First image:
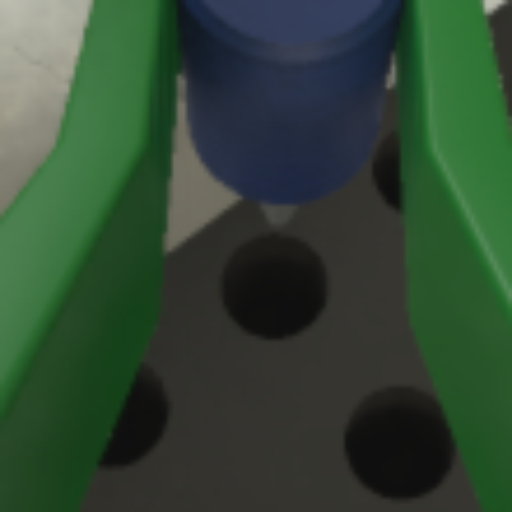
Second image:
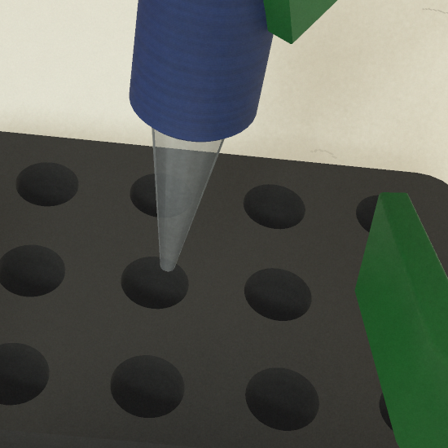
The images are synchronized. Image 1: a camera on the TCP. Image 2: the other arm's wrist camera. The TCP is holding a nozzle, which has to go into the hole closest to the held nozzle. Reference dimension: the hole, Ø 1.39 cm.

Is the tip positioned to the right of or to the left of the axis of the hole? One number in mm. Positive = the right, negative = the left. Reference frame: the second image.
+0.6
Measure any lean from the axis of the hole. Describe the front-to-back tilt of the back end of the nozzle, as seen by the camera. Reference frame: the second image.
Leaning away from the camera
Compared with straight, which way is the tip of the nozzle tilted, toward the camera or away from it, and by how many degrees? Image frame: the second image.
Toward the camera, 2°
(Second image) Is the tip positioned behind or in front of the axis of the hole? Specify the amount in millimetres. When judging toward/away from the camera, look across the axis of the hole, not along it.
1.5 mm behind
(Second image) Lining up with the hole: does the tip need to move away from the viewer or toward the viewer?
toward
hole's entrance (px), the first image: (274, 285)
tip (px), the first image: (278, 216)
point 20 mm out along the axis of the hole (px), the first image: (274, 237)
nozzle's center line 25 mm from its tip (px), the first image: (282, 142)
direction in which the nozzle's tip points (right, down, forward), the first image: [-0.07, 0.42, 0.90]
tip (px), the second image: (167, 266)
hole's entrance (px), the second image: (147, 385)
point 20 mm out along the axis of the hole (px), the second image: (156, 319)
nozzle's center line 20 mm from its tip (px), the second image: (181, 173)
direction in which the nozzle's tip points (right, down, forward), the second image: [-0.10, 0.71, 0.70]
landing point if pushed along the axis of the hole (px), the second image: (151, 379)
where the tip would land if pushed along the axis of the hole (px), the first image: (277, 297)
